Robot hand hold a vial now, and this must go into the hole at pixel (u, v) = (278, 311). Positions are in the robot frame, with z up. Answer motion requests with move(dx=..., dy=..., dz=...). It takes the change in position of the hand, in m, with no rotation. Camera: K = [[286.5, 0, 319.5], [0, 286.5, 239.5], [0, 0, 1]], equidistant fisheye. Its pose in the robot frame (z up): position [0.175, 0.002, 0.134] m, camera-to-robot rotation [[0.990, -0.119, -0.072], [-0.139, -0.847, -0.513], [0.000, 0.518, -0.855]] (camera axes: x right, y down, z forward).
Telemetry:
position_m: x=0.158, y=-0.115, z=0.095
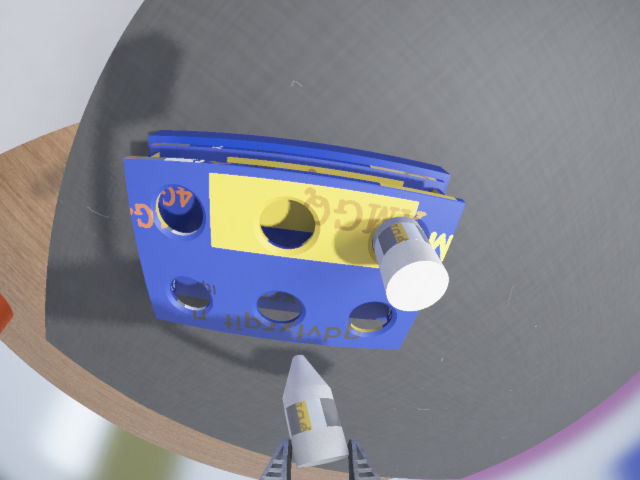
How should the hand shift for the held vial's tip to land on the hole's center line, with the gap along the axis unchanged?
move(dx=-0.007, dy=0.016, dz=0.000)

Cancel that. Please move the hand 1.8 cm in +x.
move(dx=0.018, dy=0.000, dz=0.000)
